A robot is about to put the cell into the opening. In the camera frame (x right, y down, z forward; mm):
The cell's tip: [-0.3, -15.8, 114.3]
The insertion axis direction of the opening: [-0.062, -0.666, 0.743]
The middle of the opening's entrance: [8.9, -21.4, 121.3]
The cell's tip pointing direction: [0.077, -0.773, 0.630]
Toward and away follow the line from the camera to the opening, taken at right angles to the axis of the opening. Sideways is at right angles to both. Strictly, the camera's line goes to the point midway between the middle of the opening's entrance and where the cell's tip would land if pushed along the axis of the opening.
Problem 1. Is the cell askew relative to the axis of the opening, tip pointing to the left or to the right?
Right
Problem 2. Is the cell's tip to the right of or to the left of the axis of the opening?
Left
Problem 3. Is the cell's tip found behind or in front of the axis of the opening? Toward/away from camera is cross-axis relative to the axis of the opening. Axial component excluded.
In front
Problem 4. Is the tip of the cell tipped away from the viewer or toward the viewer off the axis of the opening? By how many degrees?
8° toward
